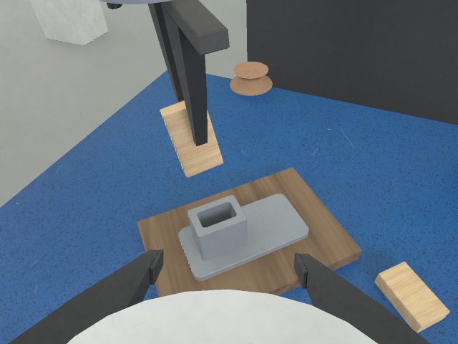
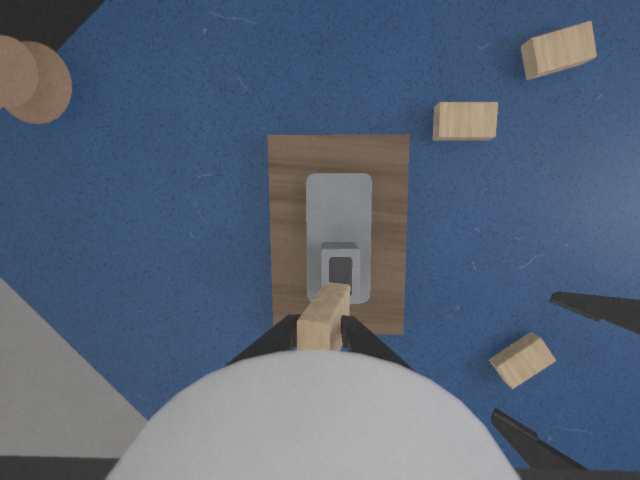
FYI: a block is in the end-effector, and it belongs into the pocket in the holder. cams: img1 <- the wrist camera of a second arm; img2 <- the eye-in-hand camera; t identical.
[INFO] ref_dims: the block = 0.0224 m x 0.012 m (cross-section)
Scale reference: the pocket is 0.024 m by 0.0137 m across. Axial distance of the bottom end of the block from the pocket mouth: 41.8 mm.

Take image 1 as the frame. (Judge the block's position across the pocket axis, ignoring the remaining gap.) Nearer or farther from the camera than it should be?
farther

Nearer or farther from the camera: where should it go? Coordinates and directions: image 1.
nearer

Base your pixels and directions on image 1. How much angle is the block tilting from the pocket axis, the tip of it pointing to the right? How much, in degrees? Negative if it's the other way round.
9.7

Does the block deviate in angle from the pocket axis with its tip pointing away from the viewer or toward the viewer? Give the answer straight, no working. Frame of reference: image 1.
Toward

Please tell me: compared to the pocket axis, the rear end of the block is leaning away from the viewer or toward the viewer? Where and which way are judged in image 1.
Away

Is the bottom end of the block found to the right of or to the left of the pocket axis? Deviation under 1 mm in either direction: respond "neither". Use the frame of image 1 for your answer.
Left

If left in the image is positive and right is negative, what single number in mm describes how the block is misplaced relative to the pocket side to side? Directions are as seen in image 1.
+4.4 mm

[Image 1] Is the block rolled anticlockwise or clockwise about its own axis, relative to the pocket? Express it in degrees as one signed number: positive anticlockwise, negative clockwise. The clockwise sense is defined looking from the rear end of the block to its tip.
-1.8
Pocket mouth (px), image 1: [216, 214]
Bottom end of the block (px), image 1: [202, 165]
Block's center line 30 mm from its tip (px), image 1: [186, 118]
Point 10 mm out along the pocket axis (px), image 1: [215, 204]
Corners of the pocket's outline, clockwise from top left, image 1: [196, 213], [229, 201], [237, 215], [203, 228]
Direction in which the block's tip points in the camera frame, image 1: [0.24, 0.81, 0.54]
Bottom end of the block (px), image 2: [336, 305]
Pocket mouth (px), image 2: [340, 276]
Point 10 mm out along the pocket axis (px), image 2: [341, 281]
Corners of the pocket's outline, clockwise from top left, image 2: [329, 256], [352, 256], [352, 296], [329, 296]
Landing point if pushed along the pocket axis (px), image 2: [334, 282]
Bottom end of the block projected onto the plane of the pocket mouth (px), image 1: [209, 212]

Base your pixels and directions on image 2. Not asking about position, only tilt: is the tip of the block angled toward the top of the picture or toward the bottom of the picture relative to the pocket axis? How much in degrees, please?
Up, 6.1 degrees

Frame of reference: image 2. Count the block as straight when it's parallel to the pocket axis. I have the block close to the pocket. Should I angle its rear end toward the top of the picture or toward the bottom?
Top
